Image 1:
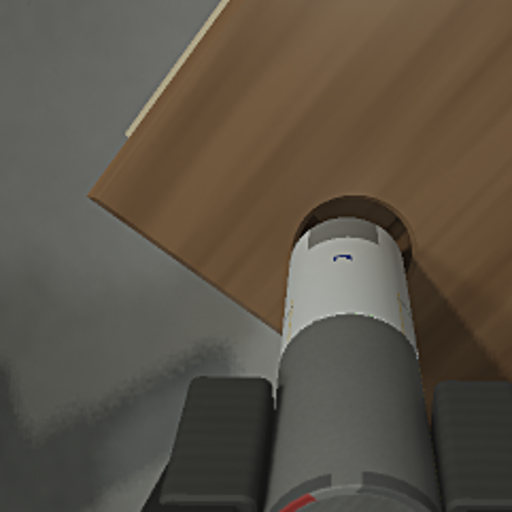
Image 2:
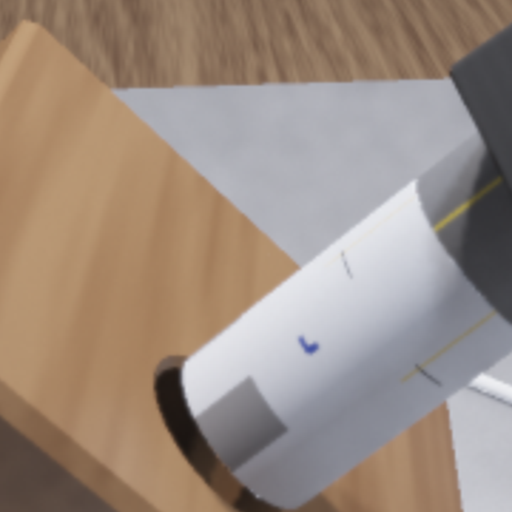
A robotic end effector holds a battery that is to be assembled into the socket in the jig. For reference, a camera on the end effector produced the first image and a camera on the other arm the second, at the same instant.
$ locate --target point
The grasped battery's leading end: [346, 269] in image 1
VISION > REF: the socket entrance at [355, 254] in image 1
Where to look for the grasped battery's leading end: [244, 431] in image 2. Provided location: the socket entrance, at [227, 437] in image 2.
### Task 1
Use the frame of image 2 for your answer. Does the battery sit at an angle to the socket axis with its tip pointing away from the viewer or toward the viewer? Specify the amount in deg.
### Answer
1 degree toward
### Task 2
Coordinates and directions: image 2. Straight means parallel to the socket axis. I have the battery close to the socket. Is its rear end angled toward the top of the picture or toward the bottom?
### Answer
Bottom
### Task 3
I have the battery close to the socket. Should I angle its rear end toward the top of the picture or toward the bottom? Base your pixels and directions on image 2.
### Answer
Top
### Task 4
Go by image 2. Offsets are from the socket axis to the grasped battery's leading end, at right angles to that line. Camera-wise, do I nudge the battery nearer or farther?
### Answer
farther
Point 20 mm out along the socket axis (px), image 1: [354, 306]
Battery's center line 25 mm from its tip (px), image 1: [348, 341]
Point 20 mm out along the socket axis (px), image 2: [353, 334]
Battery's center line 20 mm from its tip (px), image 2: [378, 330]
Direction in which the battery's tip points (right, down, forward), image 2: [-0.75, 0.60, 0.29]
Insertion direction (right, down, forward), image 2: [-0.72, 0.62, 0.30]
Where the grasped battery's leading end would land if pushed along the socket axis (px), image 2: [225, 447]
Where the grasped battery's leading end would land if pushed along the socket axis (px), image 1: [347, 262]
